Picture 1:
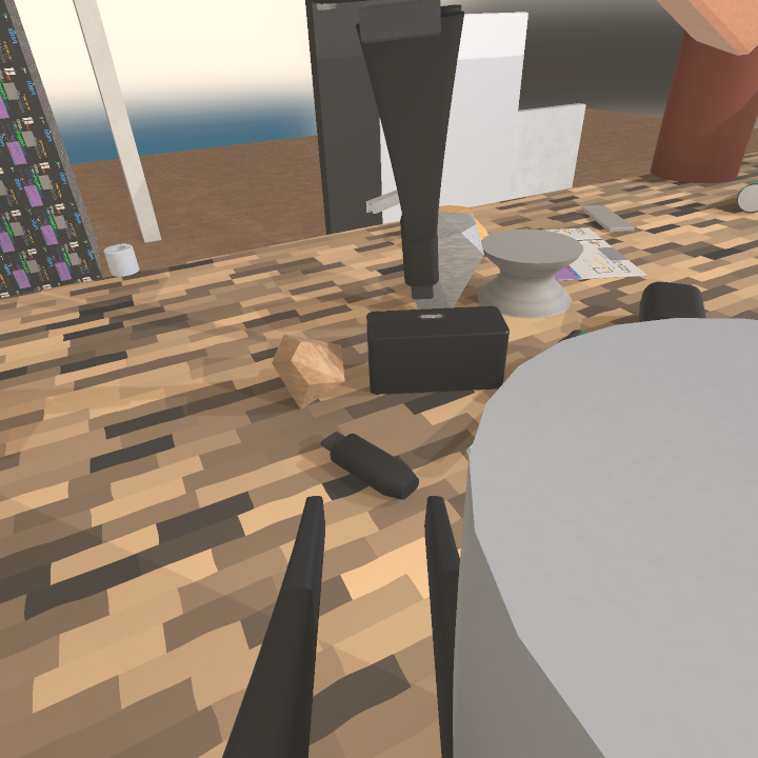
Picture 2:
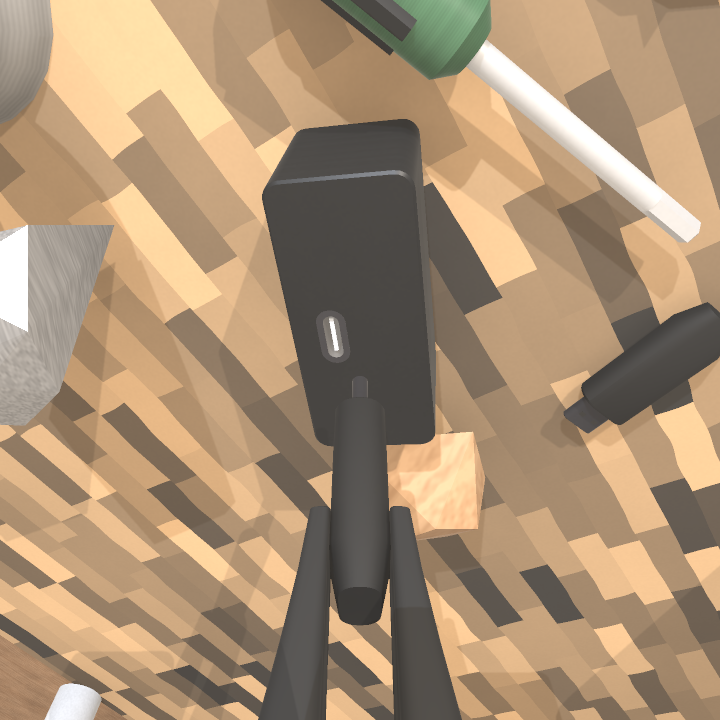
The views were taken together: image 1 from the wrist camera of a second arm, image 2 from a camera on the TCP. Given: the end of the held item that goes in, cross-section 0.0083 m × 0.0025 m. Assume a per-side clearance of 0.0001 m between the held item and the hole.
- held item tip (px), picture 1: x=422, y=297
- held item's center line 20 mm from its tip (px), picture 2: x=360, y=492
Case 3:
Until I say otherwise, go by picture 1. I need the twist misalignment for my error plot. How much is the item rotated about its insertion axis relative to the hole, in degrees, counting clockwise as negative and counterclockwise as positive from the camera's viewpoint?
-7°
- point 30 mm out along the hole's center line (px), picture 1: x=433, y=243
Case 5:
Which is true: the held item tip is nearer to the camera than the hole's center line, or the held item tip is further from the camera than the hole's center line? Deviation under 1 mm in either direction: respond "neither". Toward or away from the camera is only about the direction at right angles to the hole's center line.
nearer
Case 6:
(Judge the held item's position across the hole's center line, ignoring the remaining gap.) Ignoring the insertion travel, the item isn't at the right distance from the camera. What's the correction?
Move it farther from the camera.
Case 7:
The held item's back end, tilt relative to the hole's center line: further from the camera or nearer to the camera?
nearer
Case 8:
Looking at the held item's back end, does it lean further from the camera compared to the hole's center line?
no
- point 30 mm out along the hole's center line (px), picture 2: x=304, y=461
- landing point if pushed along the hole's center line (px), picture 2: x=366, y=355
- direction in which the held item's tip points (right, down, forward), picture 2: [0.00, -0.64, 0.77]
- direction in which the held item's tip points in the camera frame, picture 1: [0.10, 0.77, 0.63]
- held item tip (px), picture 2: x=360, y=394
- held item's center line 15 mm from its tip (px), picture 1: x=420, y=261
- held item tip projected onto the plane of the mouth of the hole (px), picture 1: x=422, y=322
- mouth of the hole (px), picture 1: x=431, y=316
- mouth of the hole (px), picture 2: x=333, y=337
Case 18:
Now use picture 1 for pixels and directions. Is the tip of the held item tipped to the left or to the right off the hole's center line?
right
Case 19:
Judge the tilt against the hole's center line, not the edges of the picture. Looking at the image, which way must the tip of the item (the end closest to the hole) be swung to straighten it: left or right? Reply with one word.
left
